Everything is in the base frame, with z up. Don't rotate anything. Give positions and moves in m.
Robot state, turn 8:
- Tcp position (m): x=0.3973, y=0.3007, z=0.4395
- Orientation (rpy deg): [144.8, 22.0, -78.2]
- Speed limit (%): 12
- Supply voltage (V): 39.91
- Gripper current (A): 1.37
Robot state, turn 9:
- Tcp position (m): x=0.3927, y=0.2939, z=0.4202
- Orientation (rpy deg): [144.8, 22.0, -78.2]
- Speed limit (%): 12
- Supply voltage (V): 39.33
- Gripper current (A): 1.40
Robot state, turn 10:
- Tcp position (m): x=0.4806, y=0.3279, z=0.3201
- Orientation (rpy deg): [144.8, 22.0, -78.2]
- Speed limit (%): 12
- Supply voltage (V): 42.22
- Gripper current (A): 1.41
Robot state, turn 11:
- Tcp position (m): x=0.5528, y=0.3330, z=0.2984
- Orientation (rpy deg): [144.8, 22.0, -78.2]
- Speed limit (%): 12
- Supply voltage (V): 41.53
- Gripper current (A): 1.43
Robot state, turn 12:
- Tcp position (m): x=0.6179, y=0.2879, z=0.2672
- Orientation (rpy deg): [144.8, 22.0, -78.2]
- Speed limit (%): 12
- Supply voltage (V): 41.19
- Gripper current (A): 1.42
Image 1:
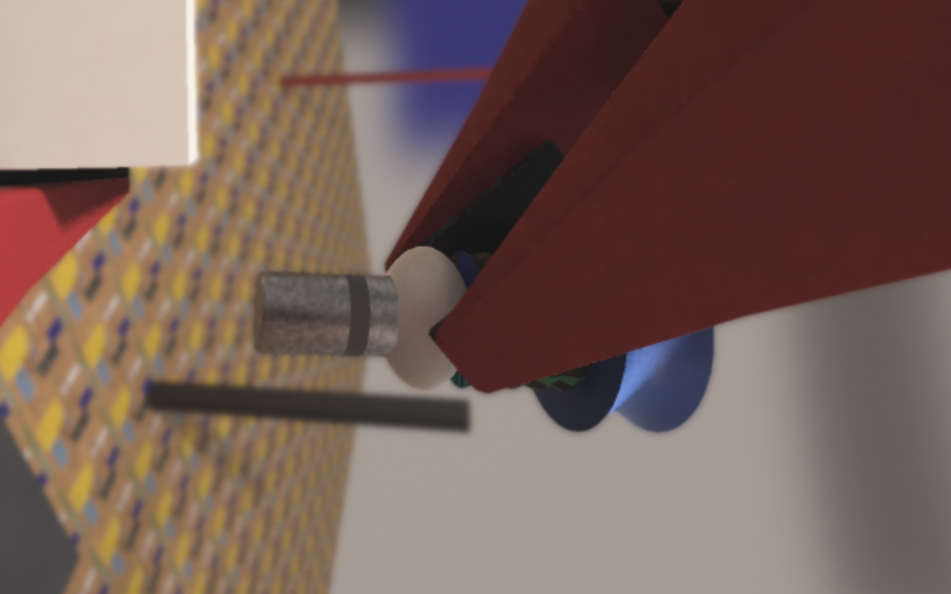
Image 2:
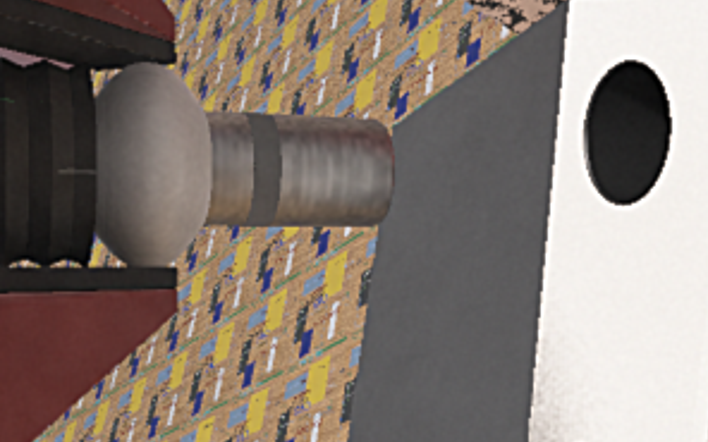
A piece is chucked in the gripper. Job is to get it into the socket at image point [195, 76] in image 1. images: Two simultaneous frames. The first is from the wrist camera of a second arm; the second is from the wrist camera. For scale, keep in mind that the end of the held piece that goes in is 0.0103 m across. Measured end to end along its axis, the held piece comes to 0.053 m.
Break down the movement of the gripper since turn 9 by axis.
x=0.2252, y=-0.0060, z=-0.1530
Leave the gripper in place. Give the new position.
x=0.6179, y=0.2879, z=0.2672
